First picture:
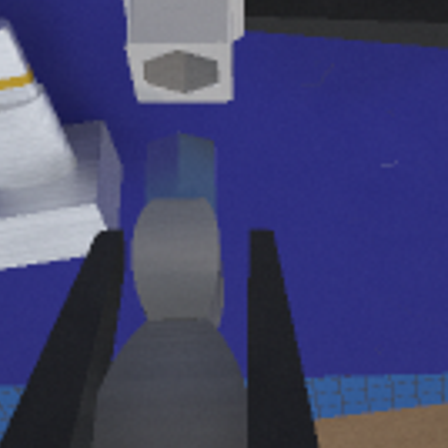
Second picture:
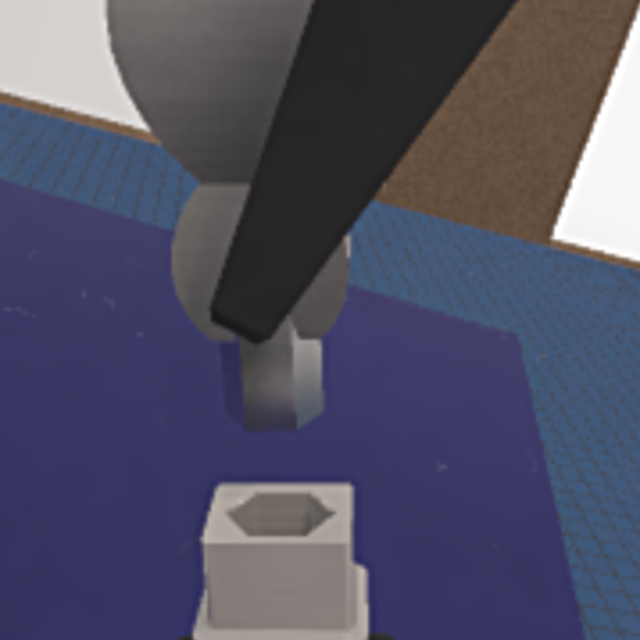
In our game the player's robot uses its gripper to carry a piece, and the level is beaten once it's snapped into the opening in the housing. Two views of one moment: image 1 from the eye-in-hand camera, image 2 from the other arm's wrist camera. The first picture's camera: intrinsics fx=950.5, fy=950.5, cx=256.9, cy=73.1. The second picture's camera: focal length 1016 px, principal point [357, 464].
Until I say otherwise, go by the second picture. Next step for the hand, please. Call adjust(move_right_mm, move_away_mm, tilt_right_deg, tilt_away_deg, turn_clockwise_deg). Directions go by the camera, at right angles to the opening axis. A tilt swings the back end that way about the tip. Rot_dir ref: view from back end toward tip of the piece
adjust(0.1, 0.3, 1, 1, 0)
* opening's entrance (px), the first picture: [181, 73]
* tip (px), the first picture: [182, 149]
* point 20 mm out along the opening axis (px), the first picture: [176, 229]
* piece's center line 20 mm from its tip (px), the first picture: [180, 321]
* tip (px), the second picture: [274, 414]
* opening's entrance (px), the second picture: [280, 512]
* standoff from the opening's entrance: 0.0102 m
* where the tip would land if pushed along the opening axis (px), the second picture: [279, 514]
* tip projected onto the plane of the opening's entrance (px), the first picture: [184, 74]
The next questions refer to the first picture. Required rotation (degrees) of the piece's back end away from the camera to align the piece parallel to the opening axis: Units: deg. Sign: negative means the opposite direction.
-1
